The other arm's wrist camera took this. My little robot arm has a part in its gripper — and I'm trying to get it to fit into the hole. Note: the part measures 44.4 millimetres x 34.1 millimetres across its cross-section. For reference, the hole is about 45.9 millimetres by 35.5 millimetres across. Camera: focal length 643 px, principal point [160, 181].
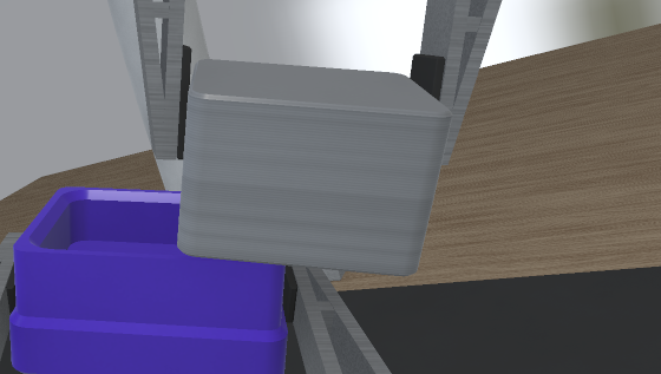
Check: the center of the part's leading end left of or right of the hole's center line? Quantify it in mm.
28.3 mm right
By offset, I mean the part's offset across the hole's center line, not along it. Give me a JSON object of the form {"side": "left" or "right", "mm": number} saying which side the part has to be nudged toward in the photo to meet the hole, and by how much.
{"side": "left", "mm": 28.3}
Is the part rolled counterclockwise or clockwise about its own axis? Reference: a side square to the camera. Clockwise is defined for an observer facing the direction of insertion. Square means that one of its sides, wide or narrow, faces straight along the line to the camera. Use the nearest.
Counterclockwise
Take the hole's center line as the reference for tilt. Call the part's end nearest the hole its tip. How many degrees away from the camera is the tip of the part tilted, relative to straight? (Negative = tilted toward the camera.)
4°
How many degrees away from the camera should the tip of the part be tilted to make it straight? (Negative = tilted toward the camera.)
-4°
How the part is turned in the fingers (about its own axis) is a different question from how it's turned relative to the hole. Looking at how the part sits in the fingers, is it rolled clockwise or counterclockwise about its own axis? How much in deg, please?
11 degrees clockwise
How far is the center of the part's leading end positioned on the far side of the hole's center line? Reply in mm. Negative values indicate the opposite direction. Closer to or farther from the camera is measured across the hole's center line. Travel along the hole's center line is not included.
-7.8
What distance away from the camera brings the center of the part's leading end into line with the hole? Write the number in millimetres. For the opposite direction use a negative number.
7.8
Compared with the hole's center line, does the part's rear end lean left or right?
Right
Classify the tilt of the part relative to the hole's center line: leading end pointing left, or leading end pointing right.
Left
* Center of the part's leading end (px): [288, 228]
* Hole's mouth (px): [156, 219]
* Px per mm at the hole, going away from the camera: 1.6
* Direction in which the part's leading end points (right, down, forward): [-0.06, 0.93, 0.36]
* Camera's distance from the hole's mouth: 14.4 cm
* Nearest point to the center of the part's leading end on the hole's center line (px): [156, 209]
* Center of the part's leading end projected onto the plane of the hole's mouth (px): [287, 239]
